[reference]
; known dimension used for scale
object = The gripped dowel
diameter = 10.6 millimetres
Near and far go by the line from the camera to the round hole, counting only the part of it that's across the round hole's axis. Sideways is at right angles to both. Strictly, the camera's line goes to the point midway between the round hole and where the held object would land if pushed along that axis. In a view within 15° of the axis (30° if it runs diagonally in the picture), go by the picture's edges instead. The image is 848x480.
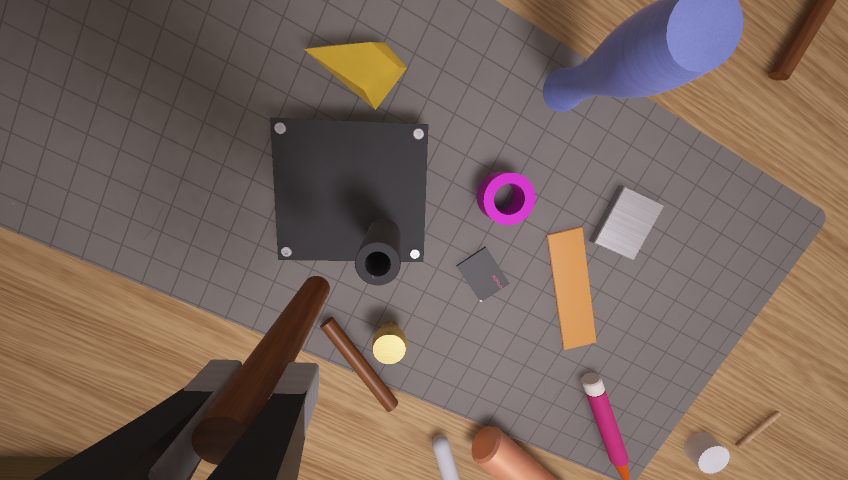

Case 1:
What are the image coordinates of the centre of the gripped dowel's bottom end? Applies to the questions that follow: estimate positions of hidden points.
(316, 288)
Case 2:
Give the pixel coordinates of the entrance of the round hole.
(377, 264)
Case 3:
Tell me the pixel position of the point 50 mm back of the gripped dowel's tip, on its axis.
(275, 354)
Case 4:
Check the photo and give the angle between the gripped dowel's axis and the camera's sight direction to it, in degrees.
23.6°
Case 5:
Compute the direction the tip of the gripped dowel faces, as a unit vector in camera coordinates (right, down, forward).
[-0.08, -0.22, 0.97]
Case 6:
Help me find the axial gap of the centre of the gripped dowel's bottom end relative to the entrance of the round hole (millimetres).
8 mm
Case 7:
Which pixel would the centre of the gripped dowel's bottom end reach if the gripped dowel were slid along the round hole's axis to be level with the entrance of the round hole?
(321, 281)
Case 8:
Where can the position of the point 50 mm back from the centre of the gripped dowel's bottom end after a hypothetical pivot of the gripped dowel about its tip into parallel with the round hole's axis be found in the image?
(273, 354)
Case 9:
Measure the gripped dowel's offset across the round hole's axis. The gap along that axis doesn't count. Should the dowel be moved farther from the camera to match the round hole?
No
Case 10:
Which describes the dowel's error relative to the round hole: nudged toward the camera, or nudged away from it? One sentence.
It's nudged away from the camera.
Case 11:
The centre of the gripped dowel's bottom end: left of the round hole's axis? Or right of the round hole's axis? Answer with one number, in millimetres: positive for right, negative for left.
-19
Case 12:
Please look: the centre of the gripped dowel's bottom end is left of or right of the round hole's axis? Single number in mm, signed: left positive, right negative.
19
